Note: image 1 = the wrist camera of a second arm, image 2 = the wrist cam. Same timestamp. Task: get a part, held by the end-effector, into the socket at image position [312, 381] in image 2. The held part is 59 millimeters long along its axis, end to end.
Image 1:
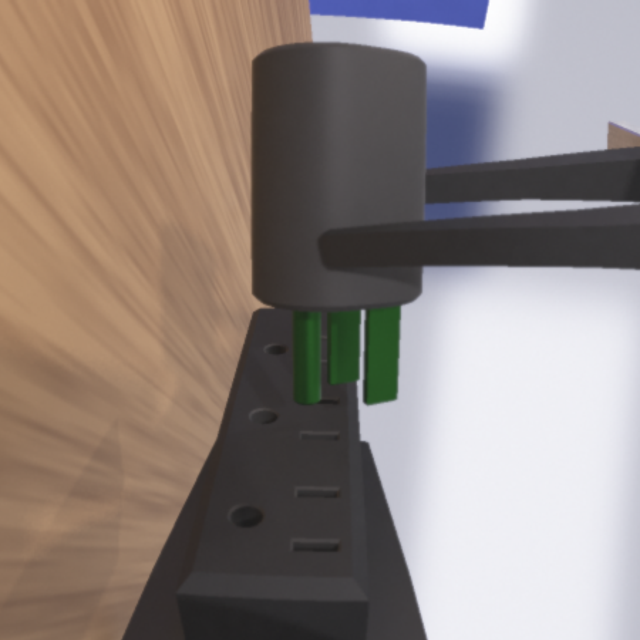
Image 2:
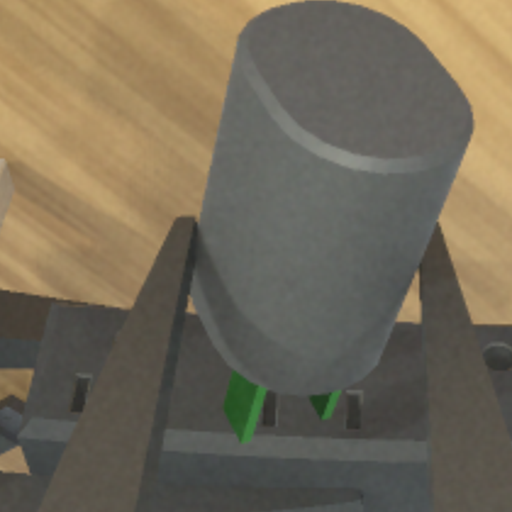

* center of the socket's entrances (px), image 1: (294, 416)
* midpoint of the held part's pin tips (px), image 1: (336, 396)
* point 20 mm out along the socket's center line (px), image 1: (293, 322)
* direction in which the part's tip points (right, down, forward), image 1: [-0.01, 0.97, 0.24]
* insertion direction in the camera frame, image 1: [-0.02, 0.90, 0.43]
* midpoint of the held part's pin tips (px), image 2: (261, 386)
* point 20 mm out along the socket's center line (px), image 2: (314, 298)
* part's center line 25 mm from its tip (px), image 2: (295, 275)
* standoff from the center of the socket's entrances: 9.0 mm
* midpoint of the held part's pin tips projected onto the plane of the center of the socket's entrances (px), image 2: (262, 421)
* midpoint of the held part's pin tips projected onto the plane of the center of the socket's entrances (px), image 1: (335, 438)
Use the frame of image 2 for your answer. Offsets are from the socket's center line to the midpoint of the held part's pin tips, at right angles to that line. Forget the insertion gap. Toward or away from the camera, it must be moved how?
Away from the camera
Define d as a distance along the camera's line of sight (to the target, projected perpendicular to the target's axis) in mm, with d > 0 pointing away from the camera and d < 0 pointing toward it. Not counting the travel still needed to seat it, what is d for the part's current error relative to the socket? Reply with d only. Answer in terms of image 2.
-7.5
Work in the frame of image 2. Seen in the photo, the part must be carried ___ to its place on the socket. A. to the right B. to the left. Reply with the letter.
A
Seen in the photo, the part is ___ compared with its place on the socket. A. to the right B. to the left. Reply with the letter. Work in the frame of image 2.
B
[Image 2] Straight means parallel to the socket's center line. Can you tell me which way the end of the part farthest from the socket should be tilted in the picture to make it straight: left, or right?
Left
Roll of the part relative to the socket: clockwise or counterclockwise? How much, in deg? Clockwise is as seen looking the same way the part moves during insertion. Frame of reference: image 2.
29 degrees counterclockwise
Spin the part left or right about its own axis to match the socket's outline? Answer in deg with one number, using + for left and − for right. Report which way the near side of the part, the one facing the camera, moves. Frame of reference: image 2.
29
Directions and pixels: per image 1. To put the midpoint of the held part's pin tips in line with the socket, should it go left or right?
left
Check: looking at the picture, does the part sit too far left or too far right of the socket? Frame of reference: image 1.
Too far right
